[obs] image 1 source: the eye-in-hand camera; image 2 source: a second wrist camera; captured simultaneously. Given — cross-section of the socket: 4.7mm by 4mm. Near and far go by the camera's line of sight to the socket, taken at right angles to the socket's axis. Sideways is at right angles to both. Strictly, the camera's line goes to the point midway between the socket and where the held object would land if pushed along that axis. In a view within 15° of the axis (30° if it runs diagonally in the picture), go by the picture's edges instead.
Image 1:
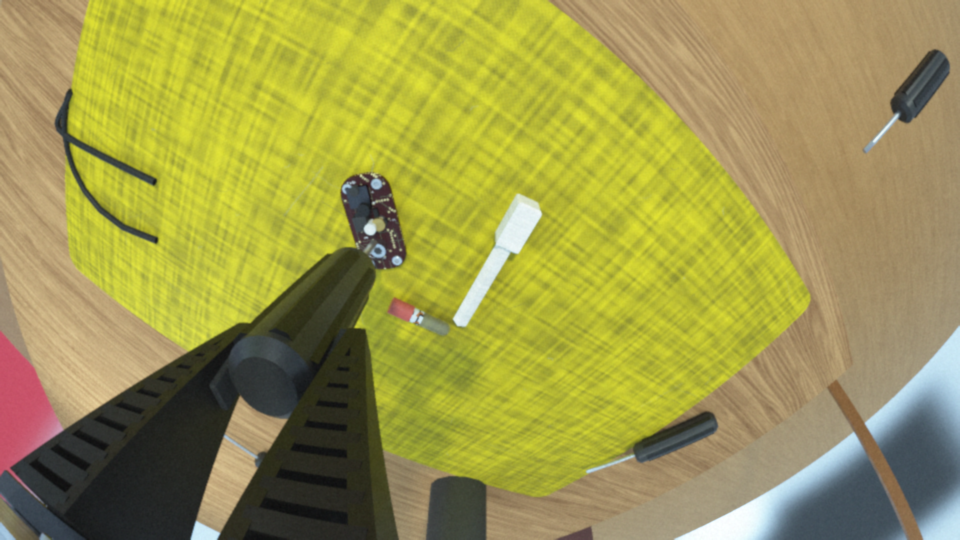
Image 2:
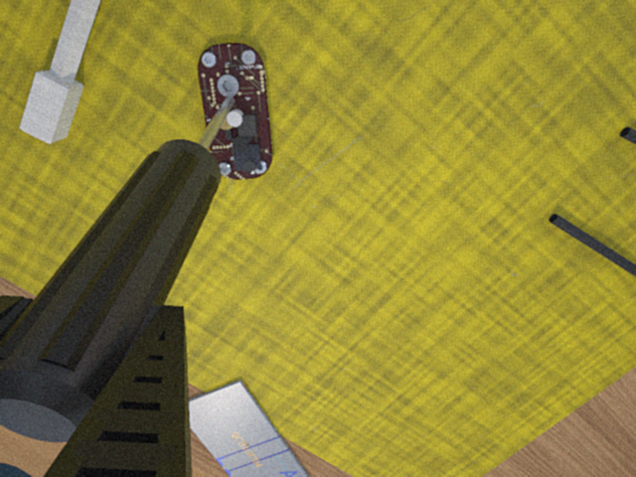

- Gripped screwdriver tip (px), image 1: (374, 242)
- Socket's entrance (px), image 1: (377, 250)
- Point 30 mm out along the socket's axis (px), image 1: (362, 285)
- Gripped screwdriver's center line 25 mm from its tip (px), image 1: (364, 255)
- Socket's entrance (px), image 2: (228, 86)
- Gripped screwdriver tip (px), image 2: (230, 100)
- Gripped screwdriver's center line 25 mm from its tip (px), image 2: (212, 129)
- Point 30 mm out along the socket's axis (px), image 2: (212, 94)
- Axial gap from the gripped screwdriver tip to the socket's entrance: 0.6 mm
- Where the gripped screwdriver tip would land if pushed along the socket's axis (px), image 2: (230, 99)
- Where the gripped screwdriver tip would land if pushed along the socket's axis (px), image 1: (374, 242)
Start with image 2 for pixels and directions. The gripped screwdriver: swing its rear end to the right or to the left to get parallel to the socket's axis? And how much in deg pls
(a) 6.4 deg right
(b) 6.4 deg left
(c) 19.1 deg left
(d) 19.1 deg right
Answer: a
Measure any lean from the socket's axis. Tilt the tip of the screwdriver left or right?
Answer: Left
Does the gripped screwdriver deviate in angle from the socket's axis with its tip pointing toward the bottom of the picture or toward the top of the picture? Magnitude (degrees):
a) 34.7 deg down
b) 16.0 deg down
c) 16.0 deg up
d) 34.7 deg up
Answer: c
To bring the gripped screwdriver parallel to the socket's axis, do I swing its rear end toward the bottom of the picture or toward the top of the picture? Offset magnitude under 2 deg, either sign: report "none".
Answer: Up
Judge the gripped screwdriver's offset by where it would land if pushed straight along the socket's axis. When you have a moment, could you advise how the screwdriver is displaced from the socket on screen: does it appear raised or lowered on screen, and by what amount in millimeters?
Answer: Lowered, 5.1 mm
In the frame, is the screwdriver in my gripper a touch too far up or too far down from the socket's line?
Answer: down
